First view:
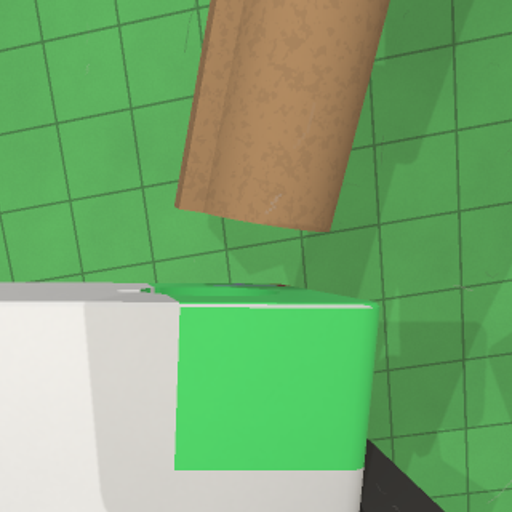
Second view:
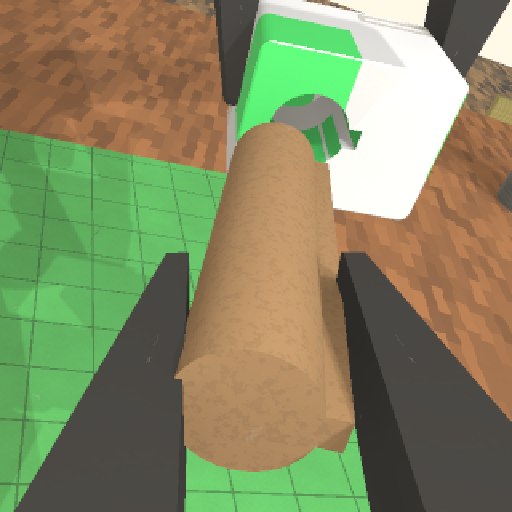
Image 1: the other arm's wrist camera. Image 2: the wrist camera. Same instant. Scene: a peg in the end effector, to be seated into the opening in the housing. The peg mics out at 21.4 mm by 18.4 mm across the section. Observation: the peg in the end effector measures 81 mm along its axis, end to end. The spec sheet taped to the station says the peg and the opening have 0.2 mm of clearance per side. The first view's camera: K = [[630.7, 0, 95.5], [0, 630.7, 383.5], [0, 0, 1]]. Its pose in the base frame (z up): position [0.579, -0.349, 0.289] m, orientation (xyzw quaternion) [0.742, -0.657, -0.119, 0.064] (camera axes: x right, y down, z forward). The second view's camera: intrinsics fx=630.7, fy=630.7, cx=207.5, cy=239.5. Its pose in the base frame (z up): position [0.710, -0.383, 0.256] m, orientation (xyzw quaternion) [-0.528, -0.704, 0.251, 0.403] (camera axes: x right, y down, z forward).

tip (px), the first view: (261, 220)
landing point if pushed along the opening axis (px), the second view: (270, 141)

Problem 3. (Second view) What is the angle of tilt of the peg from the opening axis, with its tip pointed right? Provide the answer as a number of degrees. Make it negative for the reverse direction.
+4

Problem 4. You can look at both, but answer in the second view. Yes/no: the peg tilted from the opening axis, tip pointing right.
yes
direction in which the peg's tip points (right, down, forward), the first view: [-0.14, 0.93, 0.34]
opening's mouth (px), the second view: (308, 131)

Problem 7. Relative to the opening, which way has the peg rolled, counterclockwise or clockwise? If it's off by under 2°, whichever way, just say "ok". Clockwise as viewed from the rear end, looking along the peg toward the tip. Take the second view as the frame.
ok

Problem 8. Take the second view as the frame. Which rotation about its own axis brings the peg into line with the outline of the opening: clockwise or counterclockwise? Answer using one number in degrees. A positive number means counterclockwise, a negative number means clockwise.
-1
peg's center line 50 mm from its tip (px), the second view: (260, 276)
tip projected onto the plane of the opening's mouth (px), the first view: (257, 289)
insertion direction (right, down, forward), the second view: [0.03, -0.60, 0.80]
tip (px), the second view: (272, 161)
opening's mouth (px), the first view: (208, 291)
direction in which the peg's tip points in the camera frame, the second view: [0.13, -0.47, 0.87]
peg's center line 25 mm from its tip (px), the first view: (306, 18)

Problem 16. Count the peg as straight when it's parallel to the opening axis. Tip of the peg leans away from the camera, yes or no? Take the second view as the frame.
Yes

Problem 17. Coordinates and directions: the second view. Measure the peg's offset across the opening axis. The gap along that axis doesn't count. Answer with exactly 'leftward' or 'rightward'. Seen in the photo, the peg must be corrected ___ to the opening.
rightward

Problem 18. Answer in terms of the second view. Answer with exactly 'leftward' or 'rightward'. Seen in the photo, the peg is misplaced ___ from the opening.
leftward
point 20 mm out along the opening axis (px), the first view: (214, 135)
